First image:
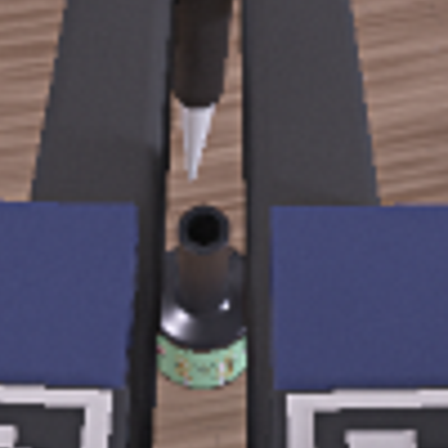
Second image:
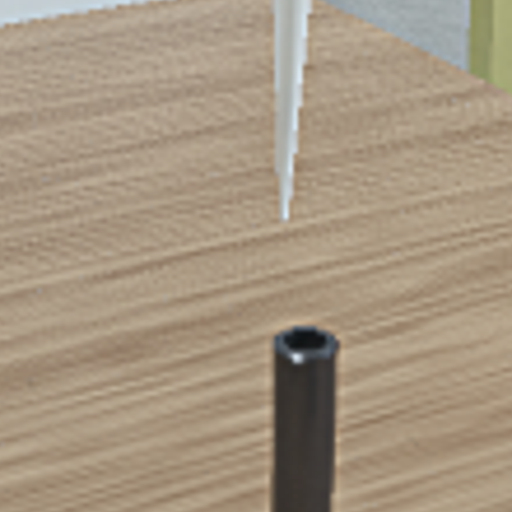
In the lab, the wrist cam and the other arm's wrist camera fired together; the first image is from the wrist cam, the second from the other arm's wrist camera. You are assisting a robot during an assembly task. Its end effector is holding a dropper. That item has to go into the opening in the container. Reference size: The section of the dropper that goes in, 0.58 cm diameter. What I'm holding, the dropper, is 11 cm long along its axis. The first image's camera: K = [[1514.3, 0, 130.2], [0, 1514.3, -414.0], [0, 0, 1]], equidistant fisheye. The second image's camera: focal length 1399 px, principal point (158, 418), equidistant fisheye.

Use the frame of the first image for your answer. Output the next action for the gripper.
Shift the dropper 2 mm right and 4 mm closer to the camera. Then push it straight in.
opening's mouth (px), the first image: (203, 229)
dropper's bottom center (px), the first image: (191, 177)
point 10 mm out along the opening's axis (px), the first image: (204, 211)
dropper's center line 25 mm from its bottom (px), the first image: (195, 126)
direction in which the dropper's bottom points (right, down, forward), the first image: [0.01, 0.66, 0.75]
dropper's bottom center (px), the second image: (283, 219)
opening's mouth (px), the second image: (305, 340)
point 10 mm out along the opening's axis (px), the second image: (306, 279)
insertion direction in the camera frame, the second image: [0.04, 0.84, 0.54]
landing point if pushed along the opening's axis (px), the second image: (282, 331)
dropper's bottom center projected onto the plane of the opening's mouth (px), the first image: (191, 210)
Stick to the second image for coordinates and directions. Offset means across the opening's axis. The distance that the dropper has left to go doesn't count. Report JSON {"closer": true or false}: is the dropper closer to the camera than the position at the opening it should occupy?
{"closer": false}
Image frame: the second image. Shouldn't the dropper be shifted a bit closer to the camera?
Yes
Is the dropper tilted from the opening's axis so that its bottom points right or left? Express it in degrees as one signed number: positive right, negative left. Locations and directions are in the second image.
-2
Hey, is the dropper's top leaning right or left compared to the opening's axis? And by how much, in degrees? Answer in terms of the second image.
2° right
